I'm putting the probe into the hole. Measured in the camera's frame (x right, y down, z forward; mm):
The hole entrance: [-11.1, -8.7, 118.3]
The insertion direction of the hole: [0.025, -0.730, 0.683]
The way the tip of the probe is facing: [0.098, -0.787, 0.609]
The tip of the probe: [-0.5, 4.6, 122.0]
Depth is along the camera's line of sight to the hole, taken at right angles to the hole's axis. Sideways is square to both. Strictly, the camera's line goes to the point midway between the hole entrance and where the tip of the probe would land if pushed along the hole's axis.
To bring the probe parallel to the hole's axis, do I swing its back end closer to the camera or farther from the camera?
closer
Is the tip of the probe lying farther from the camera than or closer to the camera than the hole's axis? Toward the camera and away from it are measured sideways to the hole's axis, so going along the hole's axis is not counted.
farther
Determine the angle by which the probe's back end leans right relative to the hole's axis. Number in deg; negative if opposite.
-4
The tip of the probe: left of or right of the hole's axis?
right
